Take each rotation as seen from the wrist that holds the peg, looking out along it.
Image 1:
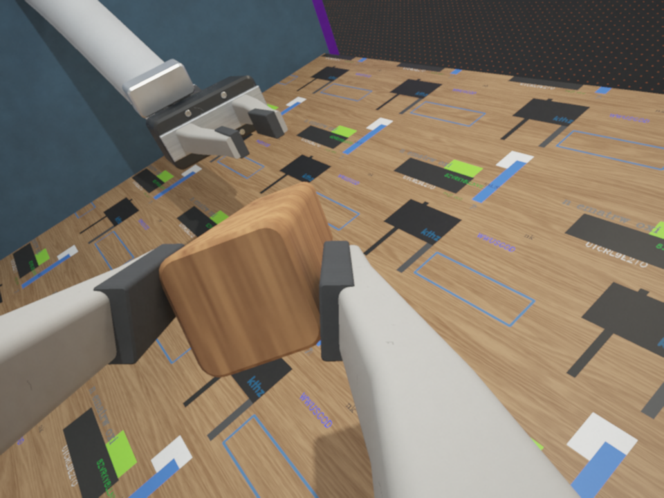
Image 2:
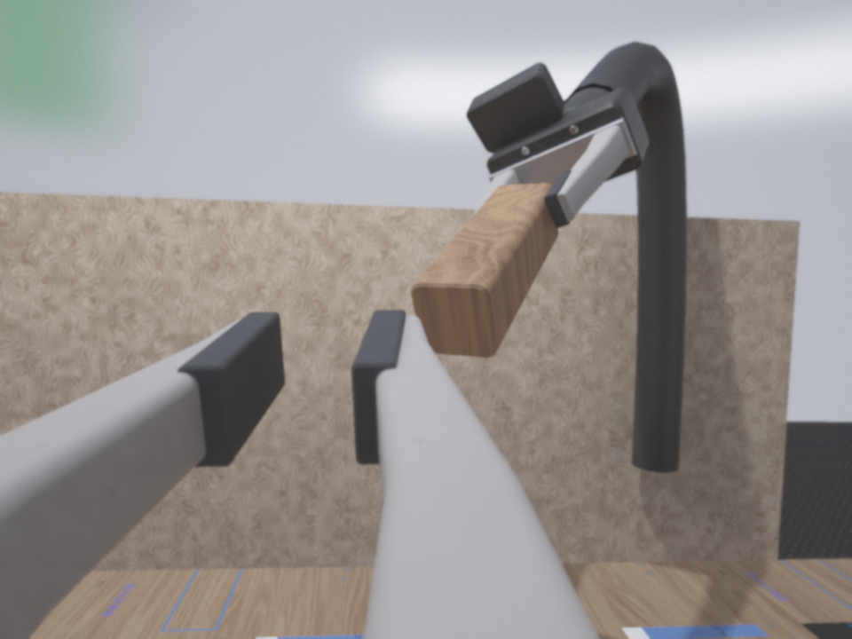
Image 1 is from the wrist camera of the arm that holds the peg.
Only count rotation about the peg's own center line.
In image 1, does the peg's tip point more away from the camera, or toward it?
Away

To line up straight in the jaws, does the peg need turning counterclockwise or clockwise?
Clockwise
